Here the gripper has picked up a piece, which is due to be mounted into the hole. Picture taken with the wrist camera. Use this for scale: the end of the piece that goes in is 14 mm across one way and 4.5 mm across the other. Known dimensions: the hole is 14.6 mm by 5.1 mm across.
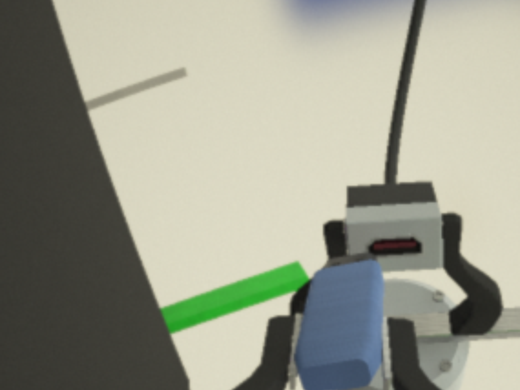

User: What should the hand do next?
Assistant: Swing the piece's rear end 3 degrees to the right and 3 degrees away from the viewer, pivoting on its tip. Roll it 9 degrees clockwise, as seen from its rear end. Shift the piece 11.9 mm to the right and 0.5 mm toward the viewer. Then push it straight in.
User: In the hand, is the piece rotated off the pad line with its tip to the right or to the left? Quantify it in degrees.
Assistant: Right, 4 degrees
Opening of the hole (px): [395, 246]
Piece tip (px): [350, 262]
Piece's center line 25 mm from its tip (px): [343, 310]
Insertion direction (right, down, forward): [0.02, -0.56, 0.83]
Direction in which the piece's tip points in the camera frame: [0.07, -0.52, 0.85]
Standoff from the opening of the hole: 7.0 mm
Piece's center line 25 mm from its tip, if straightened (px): [349, 315]
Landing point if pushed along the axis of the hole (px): [350, 250]
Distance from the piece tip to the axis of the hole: 11.9 mm
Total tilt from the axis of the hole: 4 degrees
